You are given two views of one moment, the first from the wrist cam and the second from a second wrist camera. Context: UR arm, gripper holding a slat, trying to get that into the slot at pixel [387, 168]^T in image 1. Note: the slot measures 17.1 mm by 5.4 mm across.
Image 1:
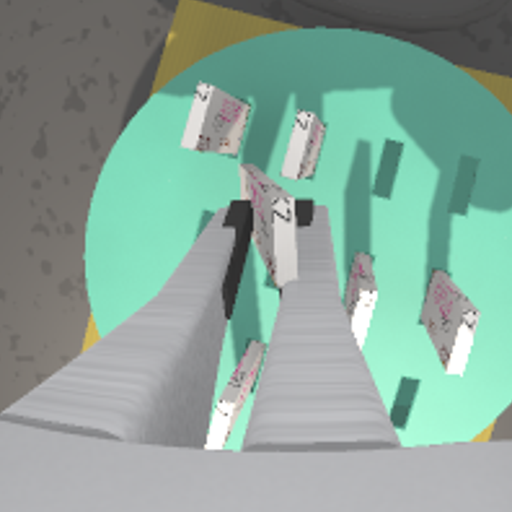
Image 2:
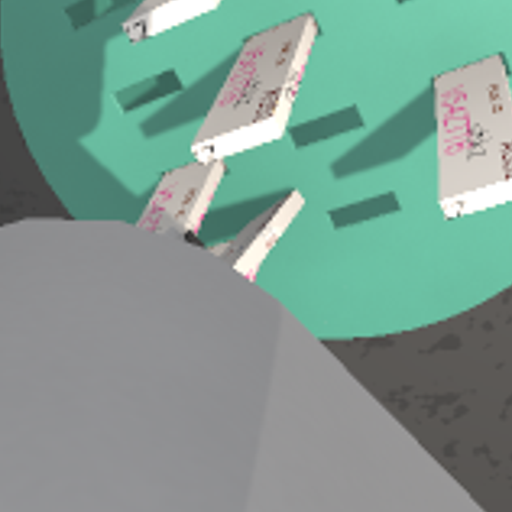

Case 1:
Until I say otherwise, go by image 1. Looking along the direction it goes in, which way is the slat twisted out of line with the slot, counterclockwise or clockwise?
It's twisted 17° counterclockwise out of line.
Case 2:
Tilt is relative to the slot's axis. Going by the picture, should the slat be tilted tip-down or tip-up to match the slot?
tip-down
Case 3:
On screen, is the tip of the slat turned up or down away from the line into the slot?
up
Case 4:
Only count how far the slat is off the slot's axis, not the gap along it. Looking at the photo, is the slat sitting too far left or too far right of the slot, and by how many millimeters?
Too far left, 42 mm
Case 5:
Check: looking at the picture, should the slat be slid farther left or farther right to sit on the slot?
Farther right
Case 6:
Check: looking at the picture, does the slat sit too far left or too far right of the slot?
Too far left
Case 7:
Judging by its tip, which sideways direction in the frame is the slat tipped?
Left
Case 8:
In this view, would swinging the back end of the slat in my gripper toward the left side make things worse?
No
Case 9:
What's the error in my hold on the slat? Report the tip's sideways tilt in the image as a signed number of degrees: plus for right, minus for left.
-13°
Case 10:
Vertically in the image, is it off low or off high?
Low
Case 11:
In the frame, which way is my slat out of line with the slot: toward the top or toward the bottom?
bottom
